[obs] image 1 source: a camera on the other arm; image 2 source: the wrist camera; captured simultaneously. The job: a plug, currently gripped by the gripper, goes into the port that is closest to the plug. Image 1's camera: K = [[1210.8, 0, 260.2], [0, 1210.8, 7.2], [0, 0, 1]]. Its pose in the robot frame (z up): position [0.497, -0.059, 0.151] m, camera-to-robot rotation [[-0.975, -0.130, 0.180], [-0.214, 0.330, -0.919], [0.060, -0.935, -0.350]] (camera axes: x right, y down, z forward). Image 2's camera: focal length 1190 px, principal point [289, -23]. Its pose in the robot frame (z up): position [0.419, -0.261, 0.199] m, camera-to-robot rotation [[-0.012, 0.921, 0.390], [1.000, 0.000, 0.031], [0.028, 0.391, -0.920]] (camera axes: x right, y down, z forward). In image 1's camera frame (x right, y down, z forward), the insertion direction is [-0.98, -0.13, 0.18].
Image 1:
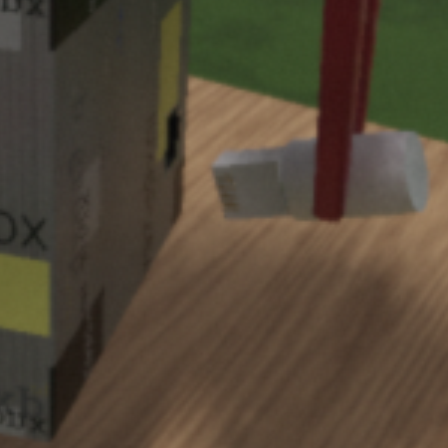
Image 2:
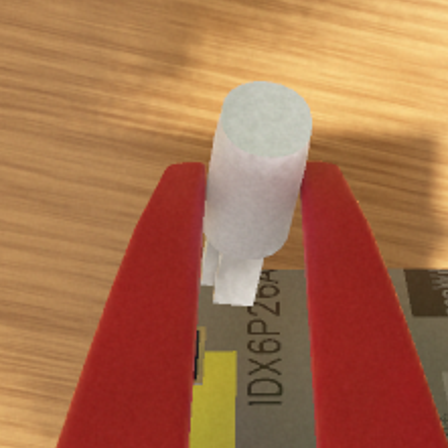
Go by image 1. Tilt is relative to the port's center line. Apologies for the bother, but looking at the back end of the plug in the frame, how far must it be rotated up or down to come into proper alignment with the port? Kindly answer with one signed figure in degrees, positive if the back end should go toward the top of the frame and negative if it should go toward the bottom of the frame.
-12.1°
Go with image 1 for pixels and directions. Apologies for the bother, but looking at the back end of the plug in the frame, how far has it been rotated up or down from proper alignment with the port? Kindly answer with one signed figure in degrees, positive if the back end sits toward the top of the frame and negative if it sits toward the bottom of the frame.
+12.1°
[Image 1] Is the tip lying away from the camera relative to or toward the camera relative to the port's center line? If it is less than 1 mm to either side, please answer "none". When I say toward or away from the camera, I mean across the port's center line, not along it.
toward
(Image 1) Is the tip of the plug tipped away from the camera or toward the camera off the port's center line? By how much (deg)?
away, 15.7 degrees
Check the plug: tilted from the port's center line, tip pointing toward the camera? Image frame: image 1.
no
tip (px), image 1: [223, 185]
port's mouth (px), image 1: [171, 138]
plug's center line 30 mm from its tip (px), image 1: [367, 175]
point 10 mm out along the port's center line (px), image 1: [218, 145]
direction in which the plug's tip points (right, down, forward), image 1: [-0.91, 0.12, 0.40]
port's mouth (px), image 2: [176, 354]
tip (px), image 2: [233, 275]
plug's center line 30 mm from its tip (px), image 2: [257, 160]
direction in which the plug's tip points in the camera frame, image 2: [-0.15, 0.74, 0.65]
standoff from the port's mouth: 14 mm
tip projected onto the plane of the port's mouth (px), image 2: [234, 340]
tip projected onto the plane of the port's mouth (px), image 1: [157, 175]
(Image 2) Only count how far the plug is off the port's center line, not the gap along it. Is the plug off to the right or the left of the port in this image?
The right
